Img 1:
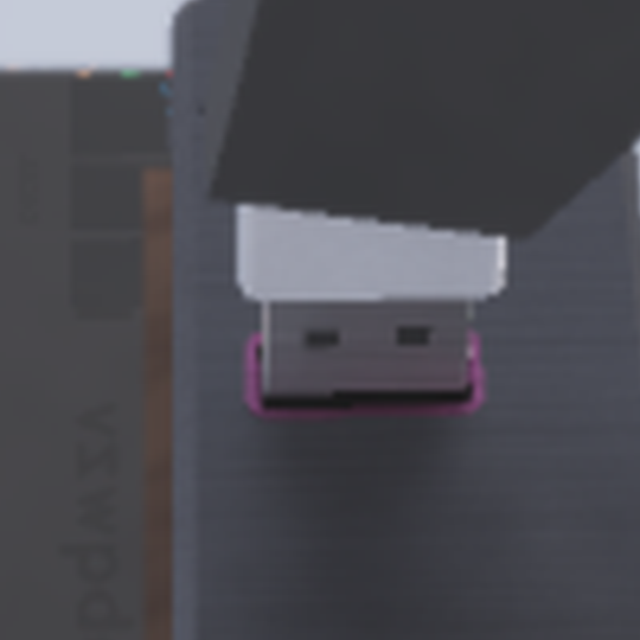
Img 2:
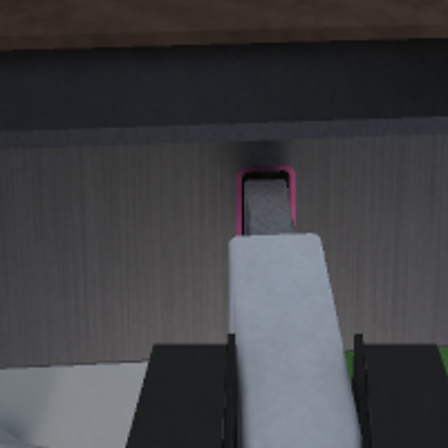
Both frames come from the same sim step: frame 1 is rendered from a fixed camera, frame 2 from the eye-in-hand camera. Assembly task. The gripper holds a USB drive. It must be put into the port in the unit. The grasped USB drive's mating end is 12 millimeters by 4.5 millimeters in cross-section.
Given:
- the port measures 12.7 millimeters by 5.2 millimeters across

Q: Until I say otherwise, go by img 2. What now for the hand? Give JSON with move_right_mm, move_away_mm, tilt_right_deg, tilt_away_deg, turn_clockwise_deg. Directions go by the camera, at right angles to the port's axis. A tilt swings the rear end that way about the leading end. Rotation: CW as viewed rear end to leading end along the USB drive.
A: {"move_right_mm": 0.2, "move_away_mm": 0.2, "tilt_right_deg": 0, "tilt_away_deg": 0, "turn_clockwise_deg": 0}
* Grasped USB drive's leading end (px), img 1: [363, 362]
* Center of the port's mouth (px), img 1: [365, 372]
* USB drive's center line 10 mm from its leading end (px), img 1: [369, 261]
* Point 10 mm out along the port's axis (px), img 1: [370, 272]
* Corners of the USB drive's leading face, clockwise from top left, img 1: [260, 334], [462, 330], [465, 391], [261, 396]
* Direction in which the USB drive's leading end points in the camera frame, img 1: [-0.14, 0.66, 0.74]
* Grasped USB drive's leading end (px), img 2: [264, 228]
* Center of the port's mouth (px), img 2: [265, 222]
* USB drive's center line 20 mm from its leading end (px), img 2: [281, 350]
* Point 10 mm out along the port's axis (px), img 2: [273, 277]
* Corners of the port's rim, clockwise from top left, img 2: [242, 171], [289, 170], [288, 272], [242, 274]
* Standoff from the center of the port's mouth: 1 mm
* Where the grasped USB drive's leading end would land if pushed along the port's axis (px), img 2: [264, 221]
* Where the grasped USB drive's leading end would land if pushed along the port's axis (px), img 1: [362, 375]
